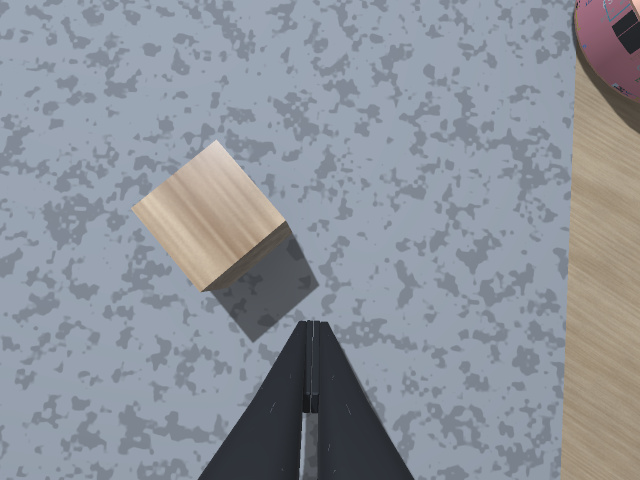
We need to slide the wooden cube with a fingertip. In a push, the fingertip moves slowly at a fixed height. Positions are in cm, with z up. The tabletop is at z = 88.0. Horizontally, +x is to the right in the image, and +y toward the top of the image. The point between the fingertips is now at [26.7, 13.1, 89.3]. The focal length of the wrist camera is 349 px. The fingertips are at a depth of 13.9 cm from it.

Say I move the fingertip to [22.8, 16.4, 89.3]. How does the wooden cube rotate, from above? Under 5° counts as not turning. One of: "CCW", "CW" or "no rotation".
CW

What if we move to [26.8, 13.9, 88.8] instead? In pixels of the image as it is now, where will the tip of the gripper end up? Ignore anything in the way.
[313, 306]

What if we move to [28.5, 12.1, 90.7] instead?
[360, 364]
